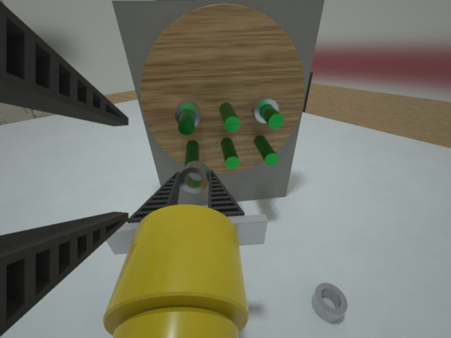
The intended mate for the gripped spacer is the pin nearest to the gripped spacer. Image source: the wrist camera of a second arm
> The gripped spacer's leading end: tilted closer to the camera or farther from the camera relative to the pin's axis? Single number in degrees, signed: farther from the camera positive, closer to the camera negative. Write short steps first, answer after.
Leading end at [196, 173]
10 mm back along its center line: [194, 178]
If it were straight, that would be at [197, 179]
The difference has a component of 1.6 px closer to the camera
At about 0.96 px/mm, that's 1.6 / 0.96 = 1.7 mm
Its tail end leans asin(1.7 / 10) = 10° that way, so its leading end points farther from the camera
Answer: +10
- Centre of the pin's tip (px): [191, 166]
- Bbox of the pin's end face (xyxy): [184, 160, 199, 172]
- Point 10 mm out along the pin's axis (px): [191, 172]
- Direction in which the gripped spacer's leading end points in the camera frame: [0.06, -0.39, 0.92]
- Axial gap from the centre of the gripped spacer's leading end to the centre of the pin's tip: 11.7 mm
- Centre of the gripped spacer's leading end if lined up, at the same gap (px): [191, 173]
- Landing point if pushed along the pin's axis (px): [196, 166]
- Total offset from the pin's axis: 4.6 mm
